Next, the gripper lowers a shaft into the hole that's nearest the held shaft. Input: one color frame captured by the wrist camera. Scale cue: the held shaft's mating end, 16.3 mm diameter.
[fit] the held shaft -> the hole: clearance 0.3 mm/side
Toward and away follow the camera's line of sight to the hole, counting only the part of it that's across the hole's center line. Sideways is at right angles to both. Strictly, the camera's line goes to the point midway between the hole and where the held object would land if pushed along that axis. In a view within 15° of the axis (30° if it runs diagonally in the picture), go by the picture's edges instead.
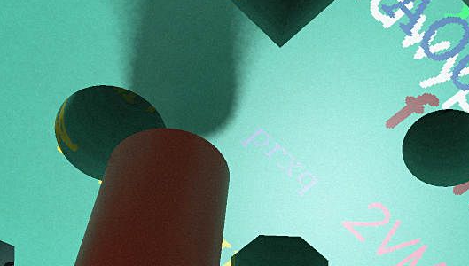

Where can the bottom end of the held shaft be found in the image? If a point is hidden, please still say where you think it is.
[171, 165]

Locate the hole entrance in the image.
[111, 135]

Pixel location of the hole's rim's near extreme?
[133, 92]

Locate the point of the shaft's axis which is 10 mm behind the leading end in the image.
[159, 217]

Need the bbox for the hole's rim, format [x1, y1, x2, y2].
[54, 85, 167, 182]

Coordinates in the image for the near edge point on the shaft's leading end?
[189, 134]

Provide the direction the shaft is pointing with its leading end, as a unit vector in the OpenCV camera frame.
[-0.07, -0.55, 0.83]

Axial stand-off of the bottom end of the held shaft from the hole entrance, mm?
8.9 mm

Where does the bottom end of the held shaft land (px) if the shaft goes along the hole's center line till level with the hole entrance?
[185, 132]

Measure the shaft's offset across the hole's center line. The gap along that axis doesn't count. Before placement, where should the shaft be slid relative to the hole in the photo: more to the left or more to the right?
It should be slid more to the left.

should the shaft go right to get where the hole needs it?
no

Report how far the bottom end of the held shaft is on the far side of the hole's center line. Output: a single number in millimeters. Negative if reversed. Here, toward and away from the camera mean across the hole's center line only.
-6.0

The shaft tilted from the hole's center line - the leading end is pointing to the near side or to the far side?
near side

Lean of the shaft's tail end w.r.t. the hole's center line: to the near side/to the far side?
far side

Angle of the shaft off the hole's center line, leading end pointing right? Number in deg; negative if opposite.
-8

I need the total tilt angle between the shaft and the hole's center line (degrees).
10

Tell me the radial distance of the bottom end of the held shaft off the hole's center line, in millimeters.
11.2
